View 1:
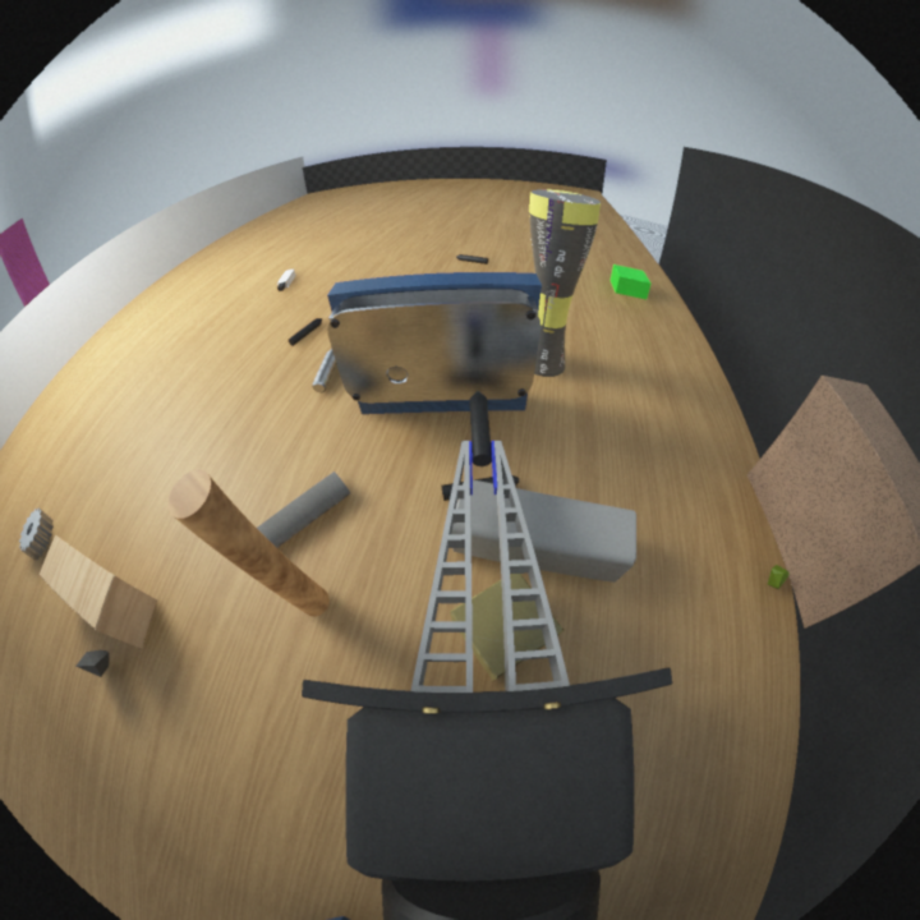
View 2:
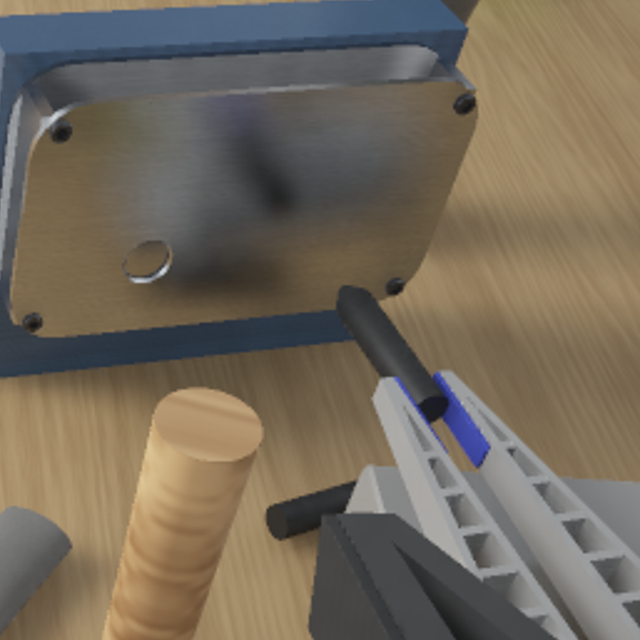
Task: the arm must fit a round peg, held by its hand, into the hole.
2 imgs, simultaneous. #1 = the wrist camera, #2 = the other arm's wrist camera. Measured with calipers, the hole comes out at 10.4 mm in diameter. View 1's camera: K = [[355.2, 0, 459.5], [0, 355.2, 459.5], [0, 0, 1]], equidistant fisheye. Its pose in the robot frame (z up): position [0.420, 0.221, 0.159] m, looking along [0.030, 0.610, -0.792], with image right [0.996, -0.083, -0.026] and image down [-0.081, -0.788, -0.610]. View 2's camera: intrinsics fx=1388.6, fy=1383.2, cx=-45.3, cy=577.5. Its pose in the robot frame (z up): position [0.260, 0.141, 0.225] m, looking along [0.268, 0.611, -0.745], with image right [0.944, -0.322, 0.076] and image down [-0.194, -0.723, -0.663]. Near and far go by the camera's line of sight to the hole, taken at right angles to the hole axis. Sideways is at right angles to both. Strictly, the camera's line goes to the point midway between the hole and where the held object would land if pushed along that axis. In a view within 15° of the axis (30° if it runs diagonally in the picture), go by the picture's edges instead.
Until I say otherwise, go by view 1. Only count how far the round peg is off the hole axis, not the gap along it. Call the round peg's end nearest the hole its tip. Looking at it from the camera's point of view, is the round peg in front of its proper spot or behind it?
front

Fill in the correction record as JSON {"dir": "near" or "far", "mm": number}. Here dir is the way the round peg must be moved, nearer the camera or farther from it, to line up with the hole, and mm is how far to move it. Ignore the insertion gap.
{"dir": "far", "mm": 5}

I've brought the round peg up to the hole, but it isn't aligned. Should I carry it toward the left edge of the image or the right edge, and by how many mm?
The left edge, 41 mm

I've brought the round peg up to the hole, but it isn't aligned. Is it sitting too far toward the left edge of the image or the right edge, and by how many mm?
The right edge, 41 mm
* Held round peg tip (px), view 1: (477, 393)
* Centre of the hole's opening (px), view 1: (397, 375)
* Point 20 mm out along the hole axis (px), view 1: (392, 401)
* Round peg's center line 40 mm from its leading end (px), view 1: (482, 458)
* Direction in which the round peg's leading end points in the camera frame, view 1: [-0.01, -0.79, 0.61]
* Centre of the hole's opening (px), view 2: (147, 261)
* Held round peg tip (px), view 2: (343, 289)
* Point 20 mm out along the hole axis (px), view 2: (179, 317)
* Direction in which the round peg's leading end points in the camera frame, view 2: [-0.25, -0.74, 0.63]
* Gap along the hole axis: 15 mm
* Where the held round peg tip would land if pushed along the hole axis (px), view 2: (315, 249)
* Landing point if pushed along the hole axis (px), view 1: (476, 373)

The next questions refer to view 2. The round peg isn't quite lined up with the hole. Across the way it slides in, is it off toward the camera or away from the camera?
away

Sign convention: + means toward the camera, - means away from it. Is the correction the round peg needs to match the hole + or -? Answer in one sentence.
The correction is +.
